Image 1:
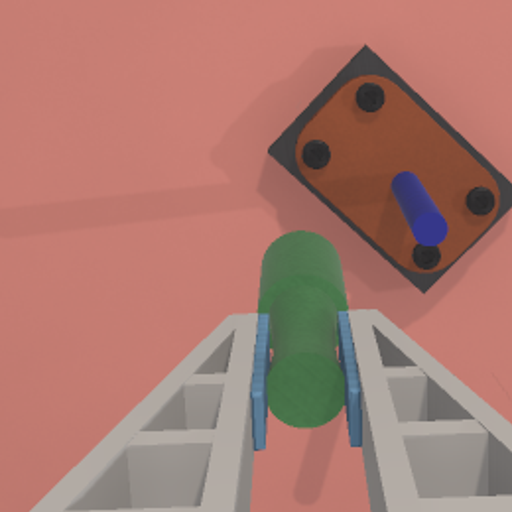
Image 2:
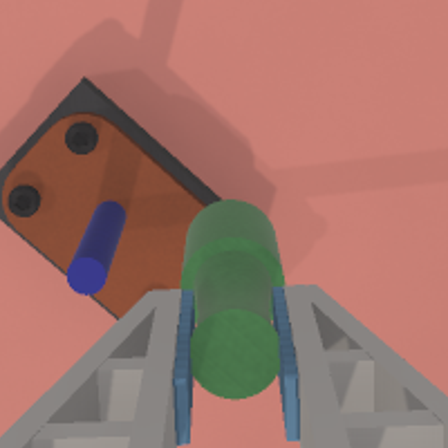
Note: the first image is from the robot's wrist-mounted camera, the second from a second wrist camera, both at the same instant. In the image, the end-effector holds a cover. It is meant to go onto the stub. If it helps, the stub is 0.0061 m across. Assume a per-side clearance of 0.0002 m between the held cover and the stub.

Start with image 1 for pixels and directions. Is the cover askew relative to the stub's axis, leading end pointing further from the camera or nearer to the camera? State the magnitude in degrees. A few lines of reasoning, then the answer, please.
Leading end at (301, 268)
30 mm back along its center line: (303, 340)
If it were straight, that would be at (303, 334)
The difference has a component of 5.5 px further from the camera
At about 6.8 px/mm, that's 5.5 / 6.8 = 0.8 mm
Its tail end leans asin(0.8 / 30) = 2° that way, so its leading end points nearer to the camera
Answer: nearer, 2 degrees
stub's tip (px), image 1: (430, 229)
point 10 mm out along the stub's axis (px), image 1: (439, 245)
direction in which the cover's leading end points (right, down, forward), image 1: [-0.01, -0.25, 0.97]
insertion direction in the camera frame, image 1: [-0.01, -0.22, 0.97]
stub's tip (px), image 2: (86, 276)
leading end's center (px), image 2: (231, 243)
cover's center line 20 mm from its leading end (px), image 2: (232, 283)
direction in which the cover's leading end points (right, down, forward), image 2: [-0.01, -0.18, 0.98]
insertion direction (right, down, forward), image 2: [-0.01, -0.20, 0.98]
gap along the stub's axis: 2.8 mm
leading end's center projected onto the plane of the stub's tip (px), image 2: (231, 238)
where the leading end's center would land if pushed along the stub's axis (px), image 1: (301, 263)
